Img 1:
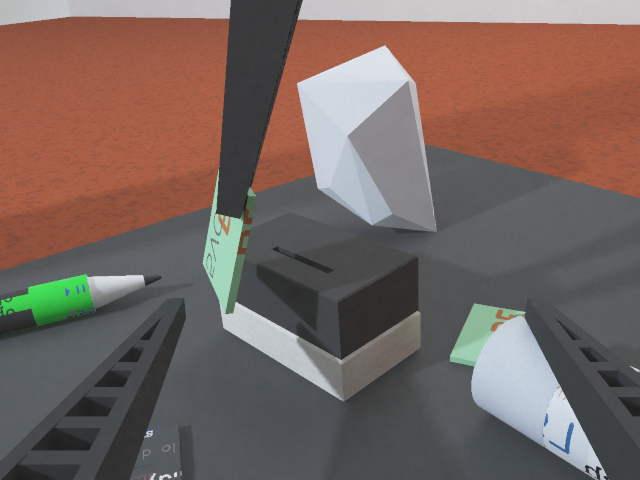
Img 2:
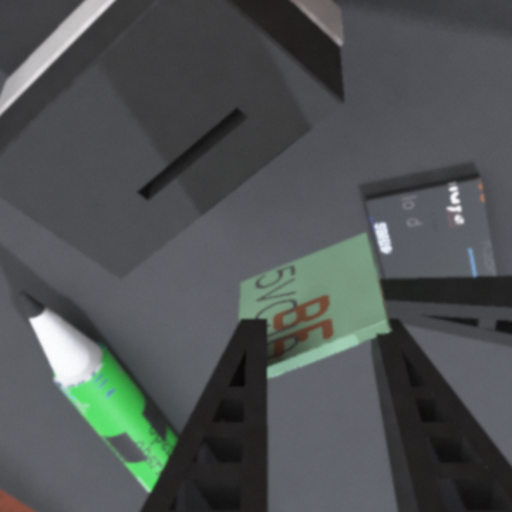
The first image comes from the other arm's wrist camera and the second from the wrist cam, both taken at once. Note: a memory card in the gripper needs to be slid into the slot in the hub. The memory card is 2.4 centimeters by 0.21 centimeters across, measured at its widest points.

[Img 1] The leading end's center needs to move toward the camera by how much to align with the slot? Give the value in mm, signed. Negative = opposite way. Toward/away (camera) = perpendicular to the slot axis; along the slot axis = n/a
-15.7
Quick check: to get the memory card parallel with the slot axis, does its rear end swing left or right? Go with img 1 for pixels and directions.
Left
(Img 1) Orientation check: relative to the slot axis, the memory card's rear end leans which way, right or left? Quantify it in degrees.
Right, 17 degrees
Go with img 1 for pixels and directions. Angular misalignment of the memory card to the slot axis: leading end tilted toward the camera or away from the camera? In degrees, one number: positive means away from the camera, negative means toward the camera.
4
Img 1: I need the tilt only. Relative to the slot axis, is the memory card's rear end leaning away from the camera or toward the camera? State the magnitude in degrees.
Toward, 4 degrees
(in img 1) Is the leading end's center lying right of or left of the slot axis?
Left
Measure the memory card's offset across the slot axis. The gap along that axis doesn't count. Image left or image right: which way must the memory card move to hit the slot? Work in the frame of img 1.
Image right
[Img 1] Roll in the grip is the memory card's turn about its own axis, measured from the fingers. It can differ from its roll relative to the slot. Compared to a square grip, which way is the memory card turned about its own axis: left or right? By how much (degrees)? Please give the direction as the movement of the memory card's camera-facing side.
Right, 24 degrees
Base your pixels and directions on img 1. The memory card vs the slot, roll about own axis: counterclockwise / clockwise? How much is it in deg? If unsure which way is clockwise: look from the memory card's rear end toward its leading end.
Clockwise, 21 degrees
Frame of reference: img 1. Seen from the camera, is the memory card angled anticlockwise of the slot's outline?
No
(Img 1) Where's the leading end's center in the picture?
(217, 287)
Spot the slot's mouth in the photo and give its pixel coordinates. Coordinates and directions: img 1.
(301, 259)
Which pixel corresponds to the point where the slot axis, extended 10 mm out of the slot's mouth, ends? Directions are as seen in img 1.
(298, 227)
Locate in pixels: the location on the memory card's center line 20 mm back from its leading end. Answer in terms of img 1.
(229, 219)
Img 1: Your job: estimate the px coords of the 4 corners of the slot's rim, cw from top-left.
(271, 249), (277, 246), (334, 270), (327, 273)
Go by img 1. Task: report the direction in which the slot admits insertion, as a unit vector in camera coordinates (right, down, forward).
[0.07, 0.90, 0.43]
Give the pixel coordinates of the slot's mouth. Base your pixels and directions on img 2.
(190, 155)
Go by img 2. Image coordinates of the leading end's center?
(305, 262)
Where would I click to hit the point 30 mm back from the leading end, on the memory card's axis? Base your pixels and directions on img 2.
(312, 348)
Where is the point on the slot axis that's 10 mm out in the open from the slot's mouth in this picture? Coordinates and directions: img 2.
(186, 193)
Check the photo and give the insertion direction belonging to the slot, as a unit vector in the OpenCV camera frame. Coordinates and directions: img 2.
[0.01, -0.65, 0.76]
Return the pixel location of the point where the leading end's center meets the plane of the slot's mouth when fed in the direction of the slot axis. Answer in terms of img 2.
(304, 252)
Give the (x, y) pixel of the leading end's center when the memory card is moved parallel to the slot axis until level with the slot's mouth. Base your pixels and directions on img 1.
(218, 296)
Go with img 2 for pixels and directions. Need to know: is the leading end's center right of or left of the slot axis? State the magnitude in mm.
Right, 20.2 mm
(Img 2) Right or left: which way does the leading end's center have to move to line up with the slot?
Left
